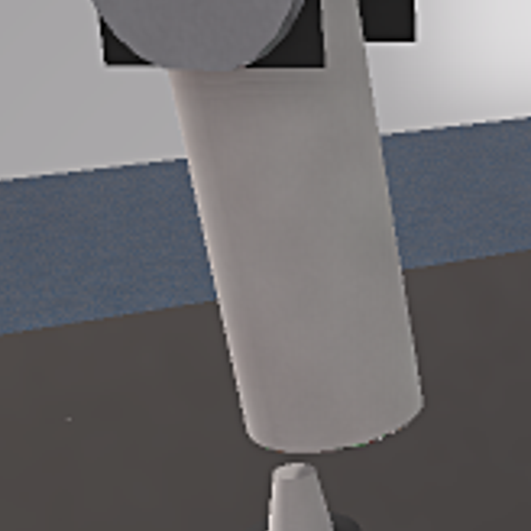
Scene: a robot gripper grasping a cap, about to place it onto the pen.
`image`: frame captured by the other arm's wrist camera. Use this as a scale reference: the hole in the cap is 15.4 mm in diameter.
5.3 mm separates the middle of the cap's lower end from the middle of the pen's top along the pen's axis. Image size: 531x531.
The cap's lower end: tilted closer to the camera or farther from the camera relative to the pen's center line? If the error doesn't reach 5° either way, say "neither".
neither

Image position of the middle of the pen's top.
[294, 471]

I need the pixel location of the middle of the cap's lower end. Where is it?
[335, 416]

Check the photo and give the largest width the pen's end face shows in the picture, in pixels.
41 px

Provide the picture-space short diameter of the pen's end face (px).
15 px

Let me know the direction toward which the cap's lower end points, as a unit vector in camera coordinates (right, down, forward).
[0.13, 0.90, 0.42]

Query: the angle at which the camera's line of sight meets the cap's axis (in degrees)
68°

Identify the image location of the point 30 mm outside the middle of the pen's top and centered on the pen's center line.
[267, 185]

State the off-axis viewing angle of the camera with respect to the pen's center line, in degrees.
68°

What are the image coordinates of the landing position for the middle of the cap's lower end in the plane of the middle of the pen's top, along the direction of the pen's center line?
[339, 464]

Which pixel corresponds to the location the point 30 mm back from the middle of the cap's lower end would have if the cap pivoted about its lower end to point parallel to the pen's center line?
[311, 125]
